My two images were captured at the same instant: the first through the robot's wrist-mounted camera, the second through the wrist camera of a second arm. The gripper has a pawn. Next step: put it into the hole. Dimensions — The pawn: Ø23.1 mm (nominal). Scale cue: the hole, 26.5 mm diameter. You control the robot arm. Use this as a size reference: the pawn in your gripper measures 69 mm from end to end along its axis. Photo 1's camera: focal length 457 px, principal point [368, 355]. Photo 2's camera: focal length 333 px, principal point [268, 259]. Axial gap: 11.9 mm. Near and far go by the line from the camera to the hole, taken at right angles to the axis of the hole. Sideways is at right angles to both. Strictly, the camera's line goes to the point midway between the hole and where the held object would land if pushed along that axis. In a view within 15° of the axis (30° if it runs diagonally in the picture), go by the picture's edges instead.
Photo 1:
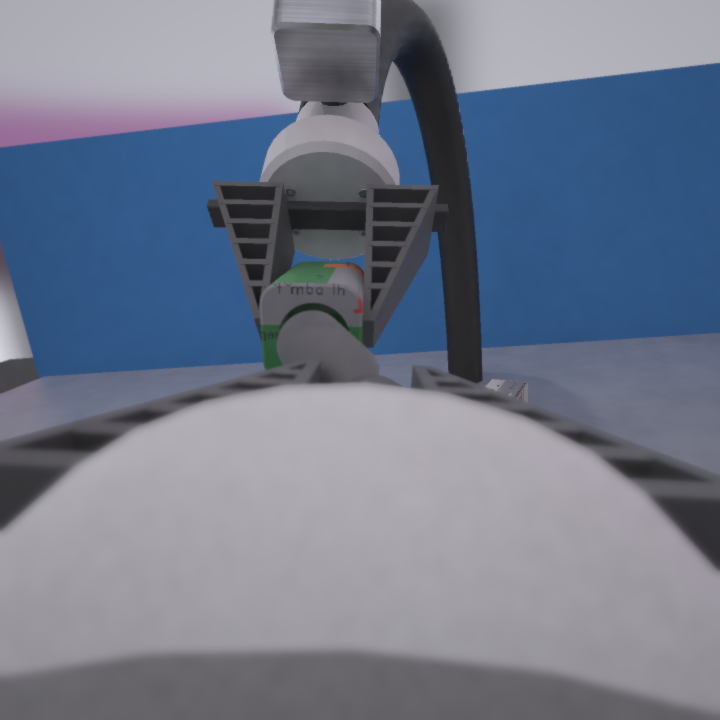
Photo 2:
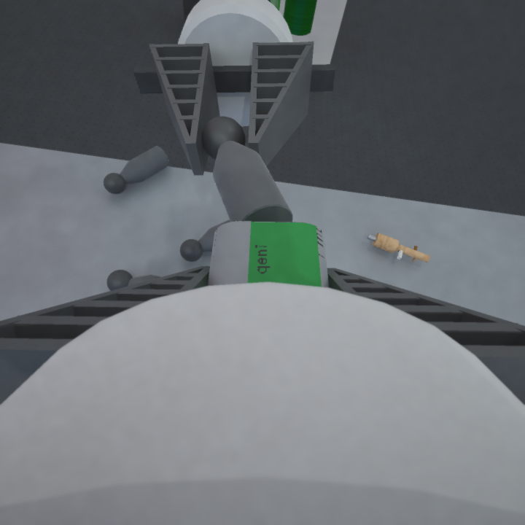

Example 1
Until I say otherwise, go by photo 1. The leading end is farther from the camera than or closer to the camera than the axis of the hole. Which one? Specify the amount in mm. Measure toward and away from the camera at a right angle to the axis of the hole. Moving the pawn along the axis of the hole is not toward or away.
Closer, 1.8 mm

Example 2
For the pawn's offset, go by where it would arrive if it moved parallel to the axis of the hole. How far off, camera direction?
1.8 mm too close to the camera.
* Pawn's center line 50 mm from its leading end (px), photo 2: [229, 150]
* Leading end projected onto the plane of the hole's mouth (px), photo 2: [264, 252]
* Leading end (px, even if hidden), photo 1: [310, 343]
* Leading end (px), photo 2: [265, 227]
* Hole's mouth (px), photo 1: [314, 338]
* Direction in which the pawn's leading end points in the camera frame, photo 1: [-0.34, -0.32, 0.88]

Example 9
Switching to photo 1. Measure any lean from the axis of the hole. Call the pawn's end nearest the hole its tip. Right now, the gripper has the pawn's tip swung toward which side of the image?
Left

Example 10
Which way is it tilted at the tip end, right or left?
left
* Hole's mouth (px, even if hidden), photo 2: [265, 255]
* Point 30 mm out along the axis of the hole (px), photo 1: [301, 366]
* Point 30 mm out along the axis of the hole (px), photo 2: [267, 197]
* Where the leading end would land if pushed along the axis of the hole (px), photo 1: [315, 333]
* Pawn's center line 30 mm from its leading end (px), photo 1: [335, 374]

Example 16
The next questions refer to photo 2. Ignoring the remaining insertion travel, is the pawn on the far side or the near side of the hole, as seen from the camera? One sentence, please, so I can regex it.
It is on the near side.

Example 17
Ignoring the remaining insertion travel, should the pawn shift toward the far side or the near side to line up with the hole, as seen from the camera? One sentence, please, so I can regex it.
It should shift toward the far side.
